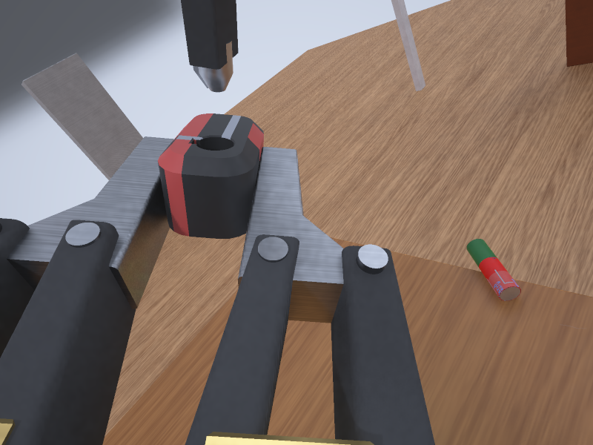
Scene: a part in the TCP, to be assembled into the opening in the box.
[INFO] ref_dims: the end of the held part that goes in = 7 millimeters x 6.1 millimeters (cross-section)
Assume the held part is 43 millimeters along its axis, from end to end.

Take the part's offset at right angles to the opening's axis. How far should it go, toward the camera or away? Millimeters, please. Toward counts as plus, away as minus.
+4.6 mm

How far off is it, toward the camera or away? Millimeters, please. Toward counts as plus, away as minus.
-4.6 mm

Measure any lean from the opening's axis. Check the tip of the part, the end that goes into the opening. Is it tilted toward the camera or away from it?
Away from it

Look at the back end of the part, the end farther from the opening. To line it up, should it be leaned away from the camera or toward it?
Away

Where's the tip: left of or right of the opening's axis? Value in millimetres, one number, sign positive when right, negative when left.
0.9

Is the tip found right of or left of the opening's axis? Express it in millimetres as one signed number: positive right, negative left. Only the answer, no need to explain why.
0.9

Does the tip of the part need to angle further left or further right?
Further left

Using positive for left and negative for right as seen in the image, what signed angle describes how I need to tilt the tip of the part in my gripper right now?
2°

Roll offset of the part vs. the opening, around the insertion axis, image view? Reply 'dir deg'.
cw 11

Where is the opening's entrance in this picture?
[215, 142]

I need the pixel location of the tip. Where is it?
[217, 88]

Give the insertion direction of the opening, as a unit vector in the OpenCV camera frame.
[-0.08, 0.82, 0.57]

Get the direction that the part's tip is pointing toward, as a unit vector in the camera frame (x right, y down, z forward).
[-0.07, 0.72, 0.69]

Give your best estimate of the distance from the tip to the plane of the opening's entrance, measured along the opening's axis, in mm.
8.6 mm

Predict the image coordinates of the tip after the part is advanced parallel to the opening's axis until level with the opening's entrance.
[219, 133]

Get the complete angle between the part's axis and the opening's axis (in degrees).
8°
